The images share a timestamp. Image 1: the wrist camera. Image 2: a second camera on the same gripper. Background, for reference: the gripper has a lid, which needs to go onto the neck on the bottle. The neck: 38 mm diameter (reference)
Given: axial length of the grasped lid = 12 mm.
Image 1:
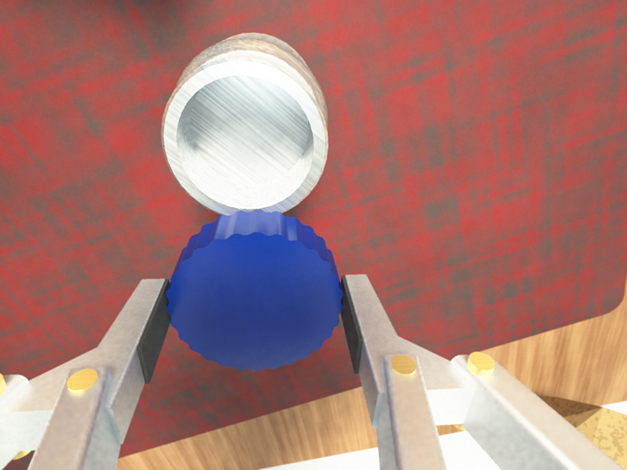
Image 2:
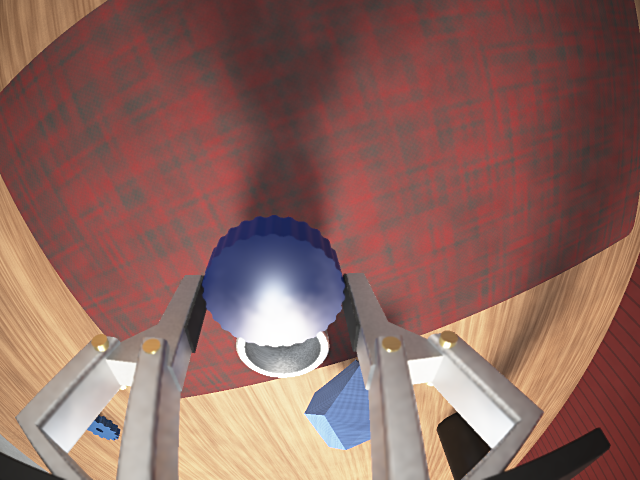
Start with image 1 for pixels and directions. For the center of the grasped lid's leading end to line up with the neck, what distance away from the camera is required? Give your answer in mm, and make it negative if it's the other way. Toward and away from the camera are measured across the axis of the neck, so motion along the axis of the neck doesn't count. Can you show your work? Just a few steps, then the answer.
Image 1: leading end at (258, 280), neck at (246, 147)
Image 2: leading end at (274, 275), neck at (282, 350)
Let g be the gap along the axis, d the offset away from image 1's camera, and s the offset to the right in image 1
s ≈ 6.4 mm
In image 1 it looks 34.3 mm out along the axis: 0.3 g + 0.95 d - 0.11 s = 34.3
In image 2 it looks -24.8 mm out along the axis: 0.74 g - 0.67 d - 0.07 s = -24.8
Solving: g = 0.4 mm, d = 36.7 mm
So: -36.7
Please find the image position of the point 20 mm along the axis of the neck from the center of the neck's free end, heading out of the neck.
(239, 179)
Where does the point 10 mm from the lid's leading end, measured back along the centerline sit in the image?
(257, 303)
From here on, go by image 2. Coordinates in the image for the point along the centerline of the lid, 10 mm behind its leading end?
(273, 293)
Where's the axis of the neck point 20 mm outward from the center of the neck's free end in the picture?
(283, 390)
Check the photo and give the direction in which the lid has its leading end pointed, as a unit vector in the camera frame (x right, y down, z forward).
[-0.09, -0.48, 0.87]
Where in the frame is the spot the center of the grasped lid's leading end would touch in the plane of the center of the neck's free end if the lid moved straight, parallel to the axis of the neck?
(274, 274)
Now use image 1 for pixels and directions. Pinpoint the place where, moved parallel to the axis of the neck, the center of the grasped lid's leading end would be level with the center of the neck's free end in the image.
(258, 279)
